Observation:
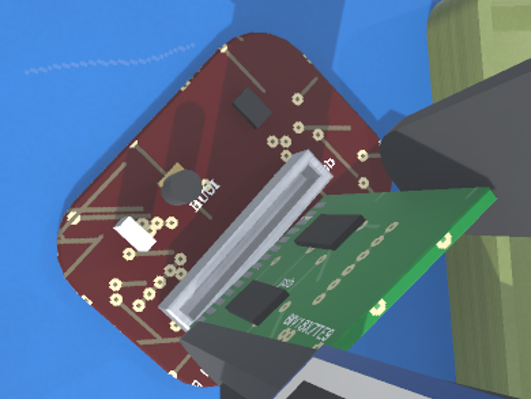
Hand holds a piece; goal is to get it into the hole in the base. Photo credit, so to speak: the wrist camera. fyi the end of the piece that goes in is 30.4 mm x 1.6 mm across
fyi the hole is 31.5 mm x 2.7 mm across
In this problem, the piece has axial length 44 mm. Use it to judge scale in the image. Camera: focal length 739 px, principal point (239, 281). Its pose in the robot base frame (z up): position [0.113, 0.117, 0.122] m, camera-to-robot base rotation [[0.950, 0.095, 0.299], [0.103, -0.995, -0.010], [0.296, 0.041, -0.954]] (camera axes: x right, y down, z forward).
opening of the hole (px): (253, 240)
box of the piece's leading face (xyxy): [188, 195, 330, 333]
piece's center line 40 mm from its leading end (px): (374, 289)
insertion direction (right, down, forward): [-0.30, -0.04, 0.95]
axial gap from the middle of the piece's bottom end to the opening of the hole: 1.3 mm
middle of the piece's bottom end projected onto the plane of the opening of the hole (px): (258, 263)
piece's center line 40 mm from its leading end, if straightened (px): (382, 269)

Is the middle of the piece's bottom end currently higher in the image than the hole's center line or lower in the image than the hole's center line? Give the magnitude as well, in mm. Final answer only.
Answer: lower, 3.6 mm

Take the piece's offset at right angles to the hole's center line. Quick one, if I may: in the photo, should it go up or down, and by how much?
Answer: Up, 3.6 mm

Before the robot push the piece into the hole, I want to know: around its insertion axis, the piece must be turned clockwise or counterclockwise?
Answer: Counterclockwise

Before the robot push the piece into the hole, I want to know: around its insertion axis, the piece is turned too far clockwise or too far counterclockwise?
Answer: Too far clockwise

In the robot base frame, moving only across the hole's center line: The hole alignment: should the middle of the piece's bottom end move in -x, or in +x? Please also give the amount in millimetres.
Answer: -x, 1.3 mm

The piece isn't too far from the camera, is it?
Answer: Yes, it is.

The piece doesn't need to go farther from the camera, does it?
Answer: No, it doesn't.

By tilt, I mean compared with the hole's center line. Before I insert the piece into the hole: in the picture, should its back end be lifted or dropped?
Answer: Lifted

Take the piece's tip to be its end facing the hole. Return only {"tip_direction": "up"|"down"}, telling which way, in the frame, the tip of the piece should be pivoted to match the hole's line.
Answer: {"tip_direction": "down"}

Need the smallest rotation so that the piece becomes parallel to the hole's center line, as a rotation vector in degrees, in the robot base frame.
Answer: [-3, 1, 0]

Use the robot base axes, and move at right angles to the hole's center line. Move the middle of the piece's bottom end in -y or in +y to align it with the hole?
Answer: +y

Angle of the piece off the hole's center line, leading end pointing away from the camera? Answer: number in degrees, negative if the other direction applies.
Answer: 1
